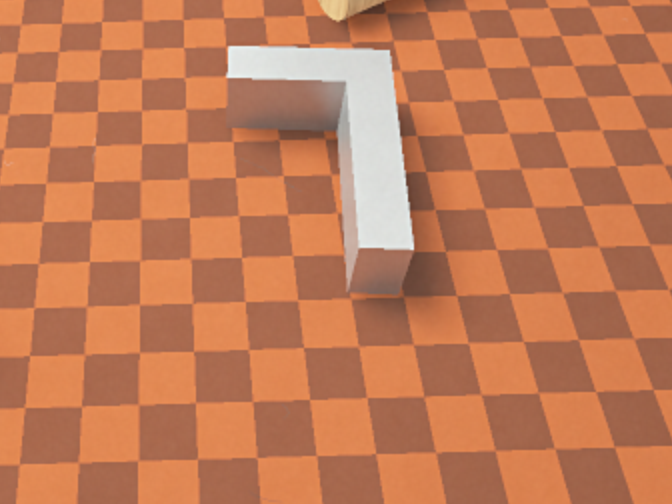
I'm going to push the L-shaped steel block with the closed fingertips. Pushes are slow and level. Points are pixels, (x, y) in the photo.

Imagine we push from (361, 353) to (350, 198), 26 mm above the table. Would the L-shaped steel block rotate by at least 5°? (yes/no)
no
